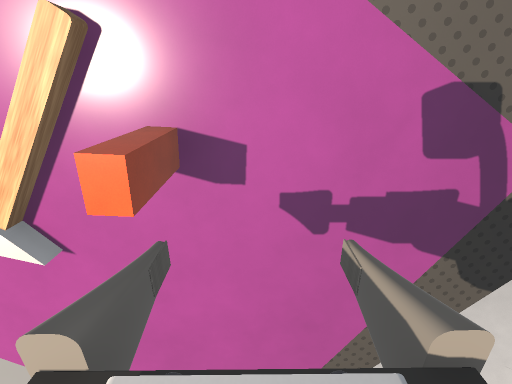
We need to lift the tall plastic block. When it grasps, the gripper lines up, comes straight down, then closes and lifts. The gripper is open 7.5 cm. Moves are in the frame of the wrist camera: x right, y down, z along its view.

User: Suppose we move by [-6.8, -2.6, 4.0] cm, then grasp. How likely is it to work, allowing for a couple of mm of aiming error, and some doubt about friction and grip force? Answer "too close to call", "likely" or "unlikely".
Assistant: likely

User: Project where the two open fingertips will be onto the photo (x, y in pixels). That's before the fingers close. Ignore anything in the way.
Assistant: [75, 193] and [203, 192]

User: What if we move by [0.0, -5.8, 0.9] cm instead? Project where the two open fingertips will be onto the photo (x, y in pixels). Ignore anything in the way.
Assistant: [175, 124] and [335, 123]

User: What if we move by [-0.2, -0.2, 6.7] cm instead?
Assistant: [198, 226] and [306, 226]
